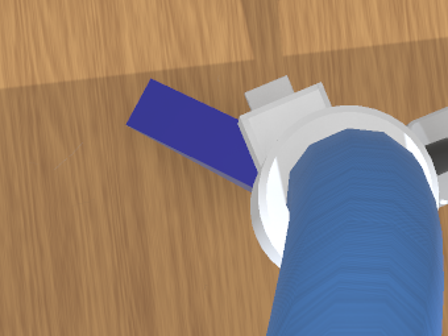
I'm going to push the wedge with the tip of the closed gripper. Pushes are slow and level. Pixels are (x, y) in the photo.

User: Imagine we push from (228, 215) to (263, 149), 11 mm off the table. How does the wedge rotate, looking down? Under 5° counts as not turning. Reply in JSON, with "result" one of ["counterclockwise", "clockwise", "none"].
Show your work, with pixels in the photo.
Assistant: In the photo, it goes mostly up.
The center of mass is at (220, 143).
The push's line passes right of the center of mass.
Pushing up, right of the center of mass, turns it counterclockwise.
Answer: {"result": "counterclockwise"}
